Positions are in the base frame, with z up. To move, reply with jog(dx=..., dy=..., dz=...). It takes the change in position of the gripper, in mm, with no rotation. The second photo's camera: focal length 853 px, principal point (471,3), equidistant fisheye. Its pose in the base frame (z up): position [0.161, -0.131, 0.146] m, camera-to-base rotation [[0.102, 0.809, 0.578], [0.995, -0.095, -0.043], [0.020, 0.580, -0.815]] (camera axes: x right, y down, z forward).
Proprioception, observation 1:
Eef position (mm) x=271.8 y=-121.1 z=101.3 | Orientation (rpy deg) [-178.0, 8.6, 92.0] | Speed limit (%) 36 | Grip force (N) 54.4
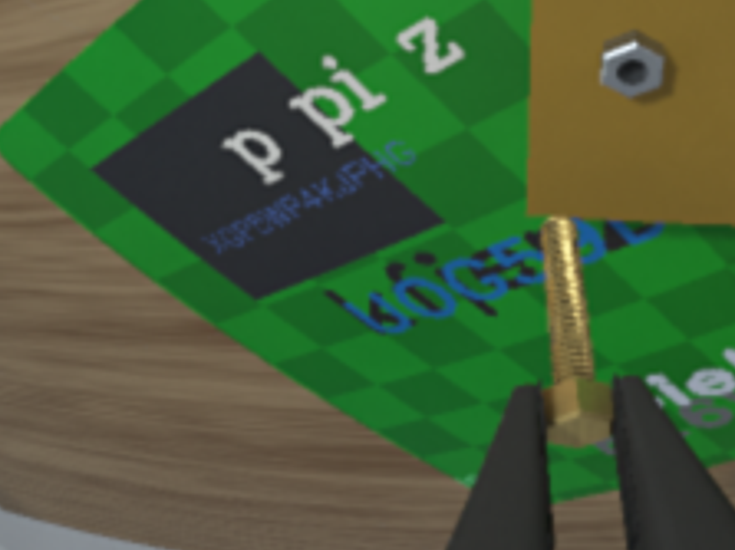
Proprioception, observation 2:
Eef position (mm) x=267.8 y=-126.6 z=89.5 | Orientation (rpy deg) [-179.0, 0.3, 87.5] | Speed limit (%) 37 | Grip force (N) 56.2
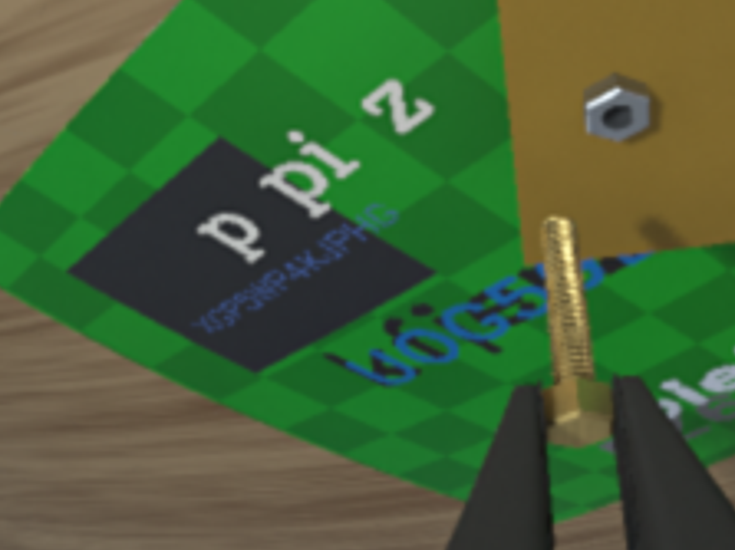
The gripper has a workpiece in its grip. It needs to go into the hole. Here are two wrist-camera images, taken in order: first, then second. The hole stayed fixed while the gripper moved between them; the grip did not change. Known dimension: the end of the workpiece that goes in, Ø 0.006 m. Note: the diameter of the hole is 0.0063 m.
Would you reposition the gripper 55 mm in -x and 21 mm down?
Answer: jog(dx=-55.0, dy=0.0, dz=-21.0)
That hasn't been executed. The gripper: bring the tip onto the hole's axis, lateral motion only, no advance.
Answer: jog(dx=-2.4, dy=13.1, dz=0.0)
